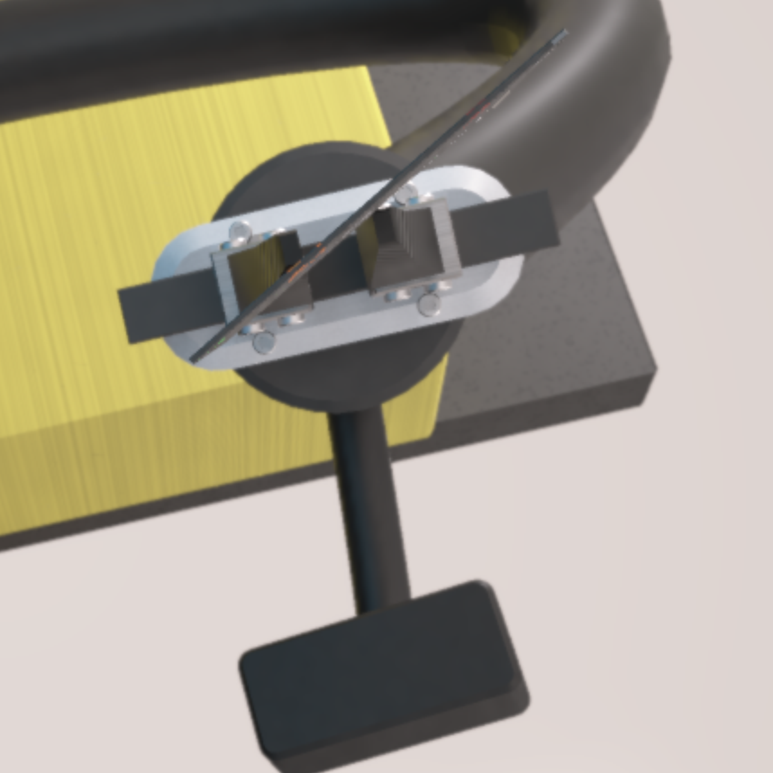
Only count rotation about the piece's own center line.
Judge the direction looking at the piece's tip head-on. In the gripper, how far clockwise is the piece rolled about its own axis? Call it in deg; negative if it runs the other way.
-28.7
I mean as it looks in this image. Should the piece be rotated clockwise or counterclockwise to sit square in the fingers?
clockwise
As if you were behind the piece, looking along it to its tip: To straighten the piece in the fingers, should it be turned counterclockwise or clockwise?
counterclockwise
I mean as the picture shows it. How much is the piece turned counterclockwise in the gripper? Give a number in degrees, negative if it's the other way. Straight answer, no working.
28.7
